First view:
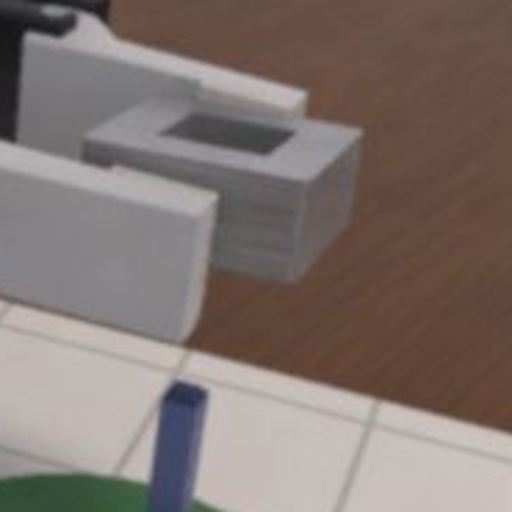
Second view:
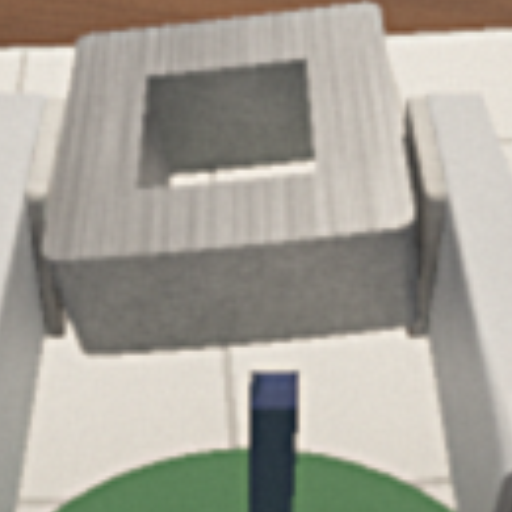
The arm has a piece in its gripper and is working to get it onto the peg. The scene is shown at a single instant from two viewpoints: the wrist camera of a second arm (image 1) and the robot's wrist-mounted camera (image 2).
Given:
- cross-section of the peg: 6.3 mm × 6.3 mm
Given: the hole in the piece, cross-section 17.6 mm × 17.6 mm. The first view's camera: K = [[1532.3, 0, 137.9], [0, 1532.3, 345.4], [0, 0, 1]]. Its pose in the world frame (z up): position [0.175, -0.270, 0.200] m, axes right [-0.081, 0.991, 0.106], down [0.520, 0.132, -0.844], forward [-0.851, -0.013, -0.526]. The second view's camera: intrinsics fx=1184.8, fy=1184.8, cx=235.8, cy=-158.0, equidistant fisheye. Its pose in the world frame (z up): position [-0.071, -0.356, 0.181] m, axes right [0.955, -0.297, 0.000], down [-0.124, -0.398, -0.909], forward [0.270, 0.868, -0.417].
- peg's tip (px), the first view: [186, 387]
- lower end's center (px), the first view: [217, 229]
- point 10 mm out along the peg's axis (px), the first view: [194, 336]
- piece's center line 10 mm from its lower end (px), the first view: [224, 168]
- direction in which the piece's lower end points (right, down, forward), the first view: [-0.10, 0.92, 0.39]
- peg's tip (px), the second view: [274, 381]
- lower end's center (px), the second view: [246, 223]
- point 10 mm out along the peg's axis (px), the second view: [276, 330]
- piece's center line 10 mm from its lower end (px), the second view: [233, 160]
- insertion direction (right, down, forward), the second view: [0.00, 0.91, 0.42]
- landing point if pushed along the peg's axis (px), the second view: [245, 381]
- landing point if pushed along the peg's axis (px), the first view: [194, 377]
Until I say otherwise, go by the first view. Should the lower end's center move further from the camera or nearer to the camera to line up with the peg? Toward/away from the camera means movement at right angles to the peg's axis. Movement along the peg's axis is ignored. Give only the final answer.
nearer
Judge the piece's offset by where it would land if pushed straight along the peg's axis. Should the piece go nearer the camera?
Yes
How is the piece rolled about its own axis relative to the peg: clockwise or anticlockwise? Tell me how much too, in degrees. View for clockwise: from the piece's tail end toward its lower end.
anticlockwise, 0.9°
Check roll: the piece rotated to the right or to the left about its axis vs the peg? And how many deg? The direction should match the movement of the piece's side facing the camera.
right, 0.9°
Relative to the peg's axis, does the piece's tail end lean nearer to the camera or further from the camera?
further
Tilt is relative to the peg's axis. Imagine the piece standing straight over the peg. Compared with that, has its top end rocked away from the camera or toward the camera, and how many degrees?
Away from the camera, 8.9 degrees.
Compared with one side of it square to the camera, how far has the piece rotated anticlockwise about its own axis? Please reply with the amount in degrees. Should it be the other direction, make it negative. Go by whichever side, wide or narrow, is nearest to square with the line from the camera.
-16.1
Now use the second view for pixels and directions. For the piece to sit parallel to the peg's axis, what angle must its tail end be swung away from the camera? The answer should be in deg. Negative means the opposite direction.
+4.0
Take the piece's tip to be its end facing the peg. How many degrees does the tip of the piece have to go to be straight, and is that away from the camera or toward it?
4.0°, toward the camera
